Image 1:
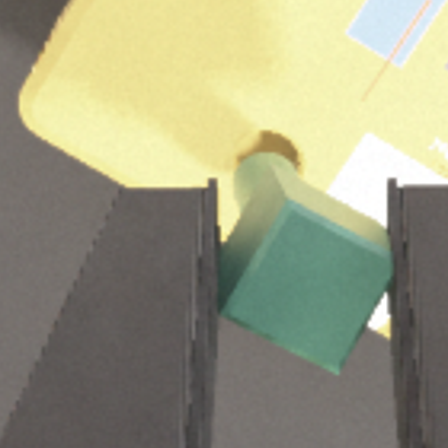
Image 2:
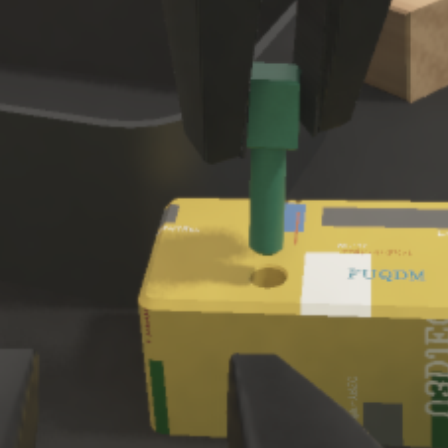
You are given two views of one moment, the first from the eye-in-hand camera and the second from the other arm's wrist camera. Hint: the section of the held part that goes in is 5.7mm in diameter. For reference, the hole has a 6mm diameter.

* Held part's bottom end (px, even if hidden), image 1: (264, 183)
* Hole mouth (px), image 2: (267, 275)
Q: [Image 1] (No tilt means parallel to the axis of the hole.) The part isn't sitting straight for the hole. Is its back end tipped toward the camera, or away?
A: Toward
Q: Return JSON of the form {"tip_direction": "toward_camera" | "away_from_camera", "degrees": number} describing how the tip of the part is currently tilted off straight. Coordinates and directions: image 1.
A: {"tip_direction": "away_from_camera", "degrees": 5}
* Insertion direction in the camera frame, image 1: [-0.03, -0.35, 0.93]
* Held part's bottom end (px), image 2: (266, 250)
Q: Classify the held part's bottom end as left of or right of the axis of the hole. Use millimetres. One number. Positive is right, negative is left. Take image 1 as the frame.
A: -0.1
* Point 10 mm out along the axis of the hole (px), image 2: (264, 223)
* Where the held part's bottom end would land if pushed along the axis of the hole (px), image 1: (264, 164)
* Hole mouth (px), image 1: (265, 164)
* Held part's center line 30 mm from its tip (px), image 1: (312, 287)
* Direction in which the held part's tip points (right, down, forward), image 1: [-0.15, -0.28, 0.95]
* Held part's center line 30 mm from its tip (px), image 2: (270, 75)
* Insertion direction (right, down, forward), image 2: [0.08, 0.93, 0.37]
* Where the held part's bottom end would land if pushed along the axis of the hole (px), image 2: (267, 276)
